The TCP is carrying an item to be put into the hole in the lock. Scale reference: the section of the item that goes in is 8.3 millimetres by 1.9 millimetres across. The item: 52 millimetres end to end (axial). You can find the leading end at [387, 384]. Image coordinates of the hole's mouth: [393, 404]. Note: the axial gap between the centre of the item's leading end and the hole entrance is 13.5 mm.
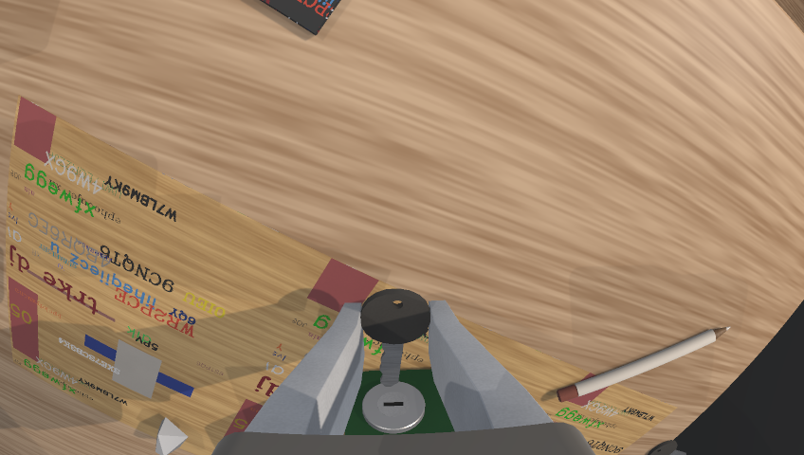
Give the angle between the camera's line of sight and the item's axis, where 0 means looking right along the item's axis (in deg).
38 deg

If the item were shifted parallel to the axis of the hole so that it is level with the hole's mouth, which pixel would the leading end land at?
[388, 404]

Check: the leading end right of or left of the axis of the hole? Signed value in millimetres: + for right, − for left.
-2

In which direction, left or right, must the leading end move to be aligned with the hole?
right

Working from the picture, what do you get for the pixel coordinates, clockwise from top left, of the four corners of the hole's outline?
[383, 402], [403, 401], [403, 405], [383, 406]

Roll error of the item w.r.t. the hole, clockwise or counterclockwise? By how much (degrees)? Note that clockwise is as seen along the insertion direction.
0 deg
